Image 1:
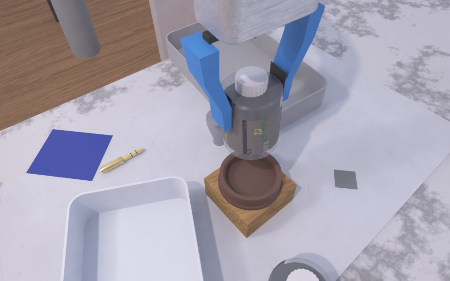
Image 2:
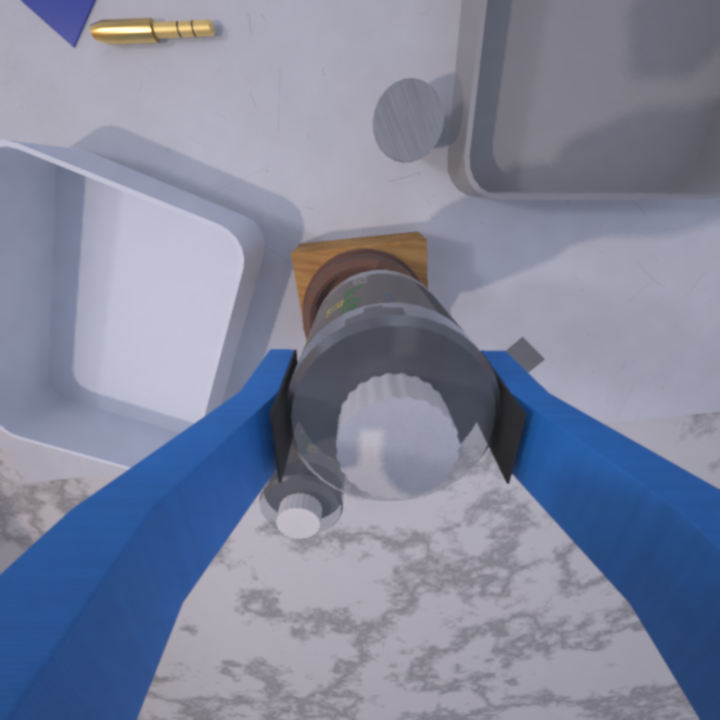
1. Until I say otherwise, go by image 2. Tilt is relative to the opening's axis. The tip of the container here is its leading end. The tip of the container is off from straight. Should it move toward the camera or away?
toward
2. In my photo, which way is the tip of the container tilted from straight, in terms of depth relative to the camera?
Away from the camera
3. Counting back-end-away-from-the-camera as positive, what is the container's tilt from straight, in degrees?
-3.4 degrees
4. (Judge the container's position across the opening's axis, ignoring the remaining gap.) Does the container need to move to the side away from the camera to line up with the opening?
Yes
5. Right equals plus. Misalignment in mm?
6.5 mm
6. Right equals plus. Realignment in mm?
-6.5 mm
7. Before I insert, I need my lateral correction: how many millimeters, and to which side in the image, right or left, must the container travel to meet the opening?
6.5 mm, left
